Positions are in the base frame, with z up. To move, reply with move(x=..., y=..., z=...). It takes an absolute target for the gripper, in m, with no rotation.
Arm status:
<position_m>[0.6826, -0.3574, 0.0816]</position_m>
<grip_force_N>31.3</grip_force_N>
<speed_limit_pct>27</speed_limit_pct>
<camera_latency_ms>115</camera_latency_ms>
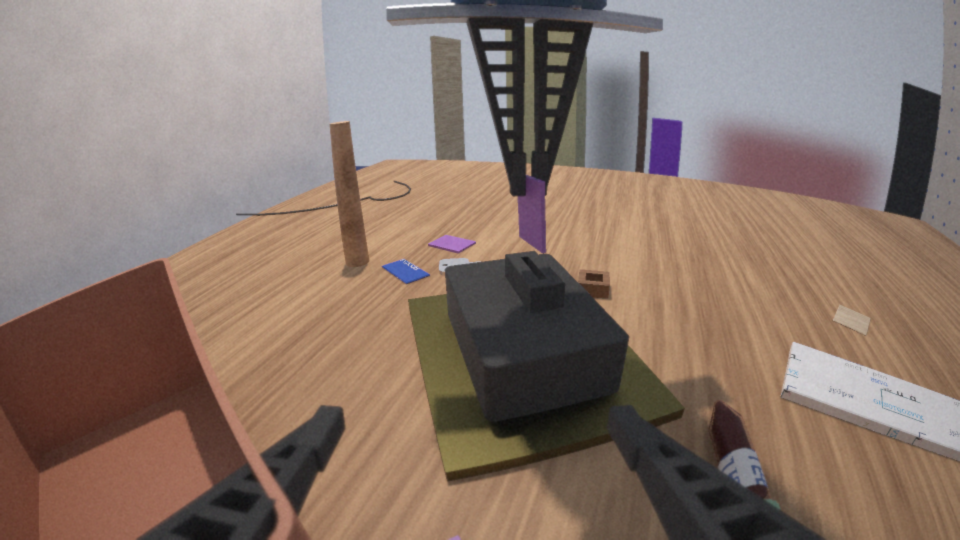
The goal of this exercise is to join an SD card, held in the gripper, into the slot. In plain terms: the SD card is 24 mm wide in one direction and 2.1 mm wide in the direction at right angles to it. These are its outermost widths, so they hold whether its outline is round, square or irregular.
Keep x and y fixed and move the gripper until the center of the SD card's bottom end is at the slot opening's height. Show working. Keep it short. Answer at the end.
Now at [0.6826, -0.3574, 0.0816]
Move by [0.0000, 0.0000, -0.0107]
x: 0.6826 + 0.0000 = 0.6826
y: -0.3574 + 0.0000 = -0.3574
z: 0.0816 - 0.0107 = 0.0709
Final answer: move(x=0.6826, y=-0.3574, z=0.0709)
